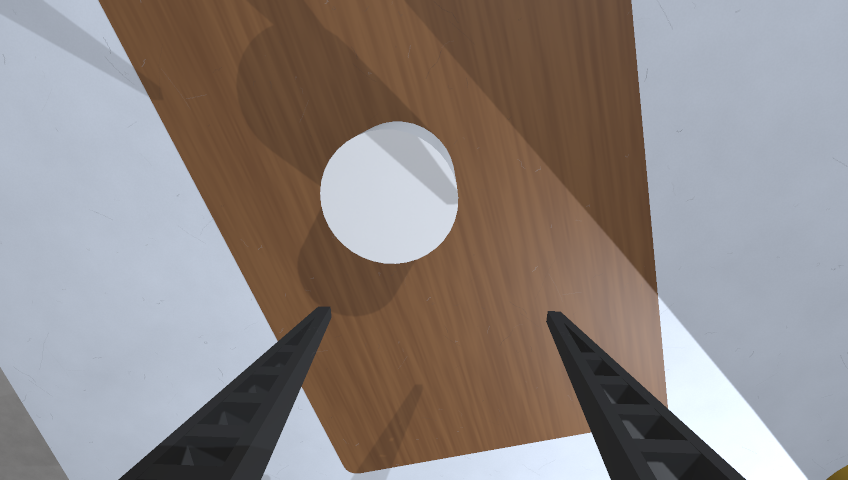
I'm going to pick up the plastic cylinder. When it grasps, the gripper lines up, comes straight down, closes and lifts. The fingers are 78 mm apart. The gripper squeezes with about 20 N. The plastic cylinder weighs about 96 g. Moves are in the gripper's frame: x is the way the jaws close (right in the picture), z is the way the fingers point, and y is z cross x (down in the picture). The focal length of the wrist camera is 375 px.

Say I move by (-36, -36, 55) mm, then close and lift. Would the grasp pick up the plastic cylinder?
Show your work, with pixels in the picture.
Open fingertips: (279, 180) and (445, 181)
Their height above the table: 20 mm
Way in: a finger hits the plastic cylinder at (445, 187).
Answer: No

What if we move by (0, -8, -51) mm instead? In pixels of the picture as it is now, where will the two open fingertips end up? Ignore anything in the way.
(267, 401) and (611, 412)

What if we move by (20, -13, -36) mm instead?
(363, 343) and (668, 351)
